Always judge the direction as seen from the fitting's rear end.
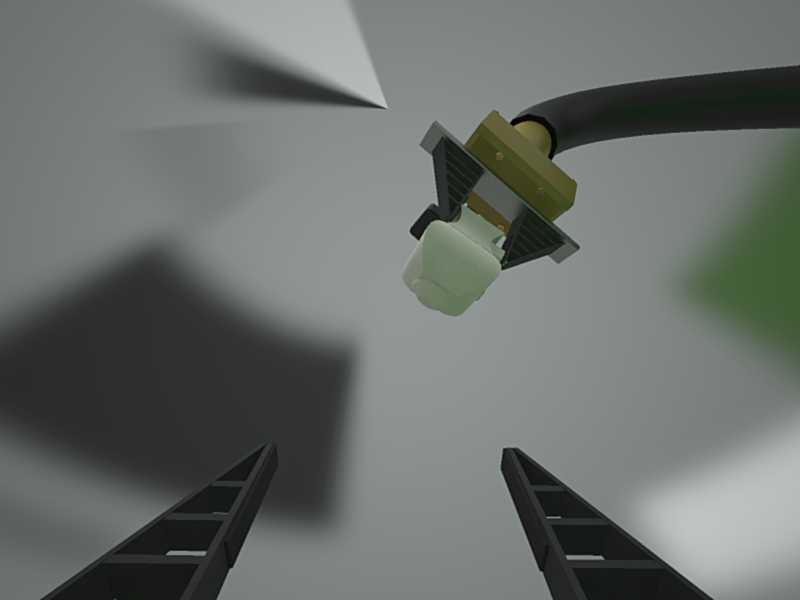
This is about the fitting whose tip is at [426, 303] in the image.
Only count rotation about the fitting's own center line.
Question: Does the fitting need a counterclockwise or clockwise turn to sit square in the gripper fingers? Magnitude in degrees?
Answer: counterclockwise, 7.6°
